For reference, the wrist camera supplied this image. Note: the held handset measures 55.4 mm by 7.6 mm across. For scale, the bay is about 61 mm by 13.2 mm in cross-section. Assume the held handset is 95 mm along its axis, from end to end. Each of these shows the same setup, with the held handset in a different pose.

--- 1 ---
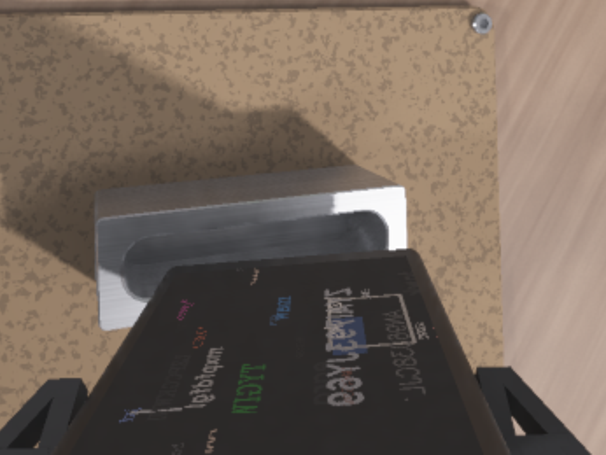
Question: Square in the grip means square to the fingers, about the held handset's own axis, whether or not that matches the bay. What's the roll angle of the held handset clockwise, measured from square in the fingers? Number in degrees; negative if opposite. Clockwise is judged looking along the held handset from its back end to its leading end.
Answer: -2.8

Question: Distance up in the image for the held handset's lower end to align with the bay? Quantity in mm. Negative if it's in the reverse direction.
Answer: 2.3

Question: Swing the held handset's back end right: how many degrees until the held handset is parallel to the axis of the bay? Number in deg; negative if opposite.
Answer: 19.1

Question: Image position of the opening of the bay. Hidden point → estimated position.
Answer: [263, 253]

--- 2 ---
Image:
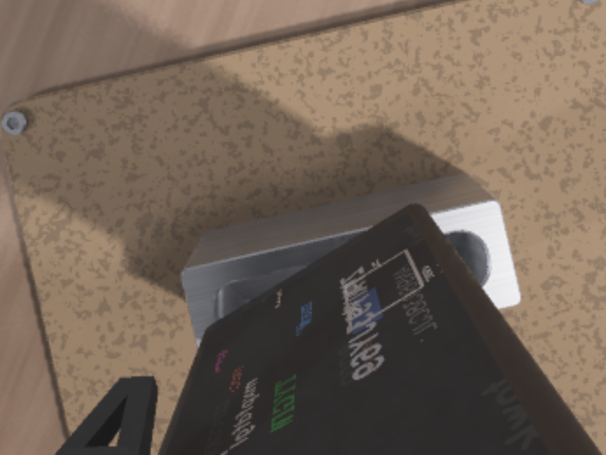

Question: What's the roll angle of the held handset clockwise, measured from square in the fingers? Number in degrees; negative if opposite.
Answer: -29.3

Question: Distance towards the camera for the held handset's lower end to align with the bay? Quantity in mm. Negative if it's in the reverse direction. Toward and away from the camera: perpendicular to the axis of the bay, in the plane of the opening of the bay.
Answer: -3.0

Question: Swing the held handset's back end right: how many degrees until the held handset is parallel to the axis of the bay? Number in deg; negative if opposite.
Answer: -0.6

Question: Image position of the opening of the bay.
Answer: [351, 287]
